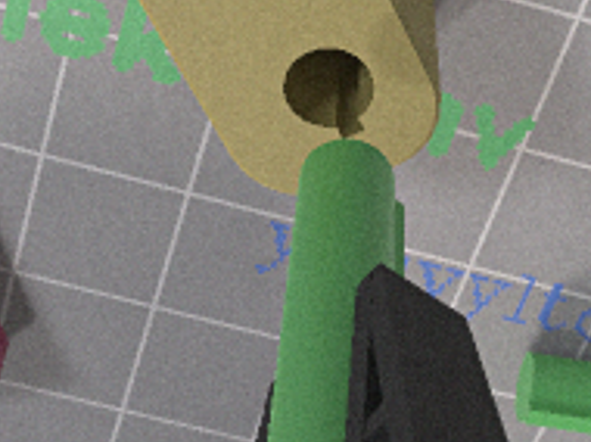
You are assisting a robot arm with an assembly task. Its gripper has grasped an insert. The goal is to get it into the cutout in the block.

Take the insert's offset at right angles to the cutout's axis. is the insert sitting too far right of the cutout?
yes
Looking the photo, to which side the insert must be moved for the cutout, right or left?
Left
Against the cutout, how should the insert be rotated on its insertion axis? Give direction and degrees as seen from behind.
Clockwise 29°
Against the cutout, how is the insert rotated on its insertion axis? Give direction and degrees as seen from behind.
Anticlockwise 29°
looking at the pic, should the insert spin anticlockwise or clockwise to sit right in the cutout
clockwise
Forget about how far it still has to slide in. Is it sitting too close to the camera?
No
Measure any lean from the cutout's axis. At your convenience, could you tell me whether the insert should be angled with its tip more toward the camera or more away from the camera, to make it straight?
Toward
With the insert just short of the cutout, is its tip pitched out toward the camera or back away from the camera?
Back away from the camera
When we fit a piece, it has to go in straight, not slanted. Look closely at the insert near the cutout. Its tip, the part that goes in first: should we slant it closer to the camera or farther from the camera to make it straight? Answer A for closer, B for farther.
A
